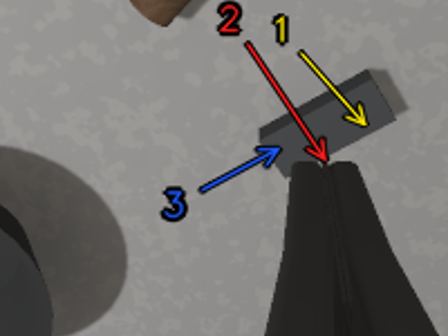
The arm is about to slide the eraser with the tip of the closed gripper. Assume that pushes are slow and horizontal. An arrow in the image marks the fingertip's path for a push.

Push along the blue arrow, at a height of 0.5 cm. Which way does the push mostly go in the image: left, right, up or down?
right

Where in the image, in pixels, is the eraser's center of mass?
(325, 124)

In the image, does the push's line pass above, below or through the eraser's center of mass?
Through it

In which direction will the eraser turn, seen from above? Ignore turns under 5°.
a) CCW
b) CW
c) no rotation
c
